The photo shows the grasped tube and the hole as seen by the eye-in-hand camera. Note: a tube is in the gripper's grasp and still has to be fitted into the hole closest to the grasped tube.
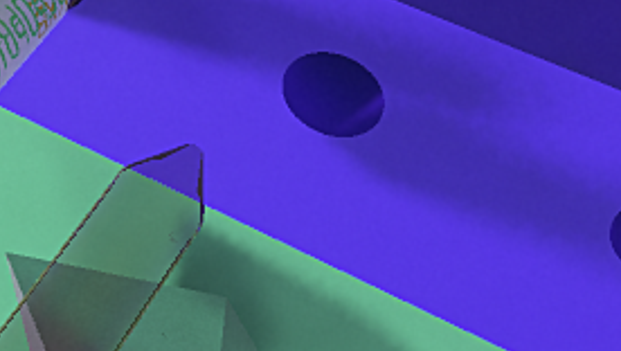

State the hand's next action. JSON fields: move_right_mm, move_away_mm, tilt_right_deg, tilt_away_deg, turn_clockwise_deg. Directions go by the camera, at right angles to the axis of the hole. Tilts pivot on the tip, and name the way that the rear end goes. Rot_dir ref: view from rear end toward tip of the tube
{"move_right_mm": 8.5, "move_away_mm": -6.4, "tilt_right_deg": 2, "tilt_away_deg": -2, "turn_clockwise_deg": 0}
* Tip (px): (192, 153)
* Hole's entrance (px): (332, 95)
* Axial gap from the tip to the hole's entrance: 11 mm
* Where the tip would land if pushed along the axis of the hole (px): (230, 95)
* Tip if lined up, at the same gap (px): (298, 156)
